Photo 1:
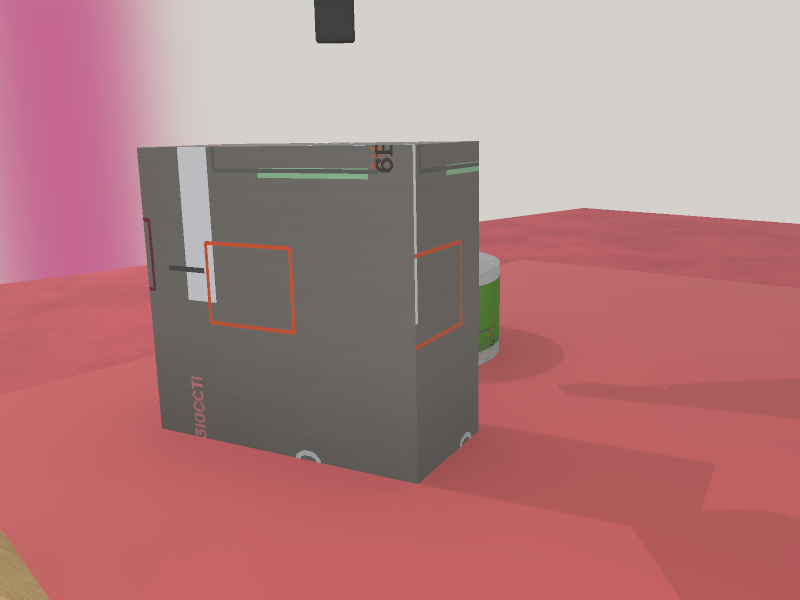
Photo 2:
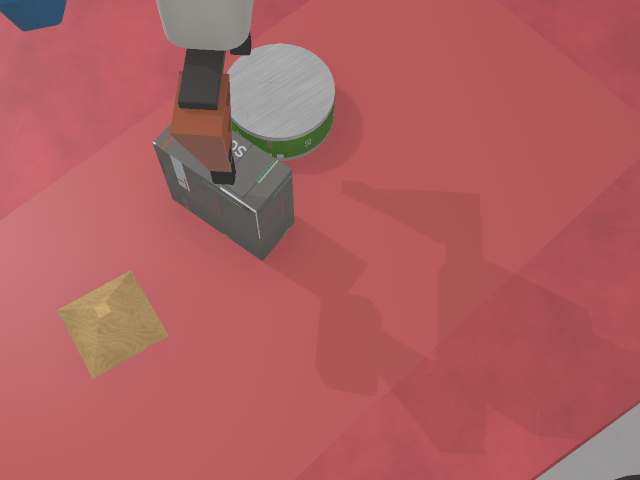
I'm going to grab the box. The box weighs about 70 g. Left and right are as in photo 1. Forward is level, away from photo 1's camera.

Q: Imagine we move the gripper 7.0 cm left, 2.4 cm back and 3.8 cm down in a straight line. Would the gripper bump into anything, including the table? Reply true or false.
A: false
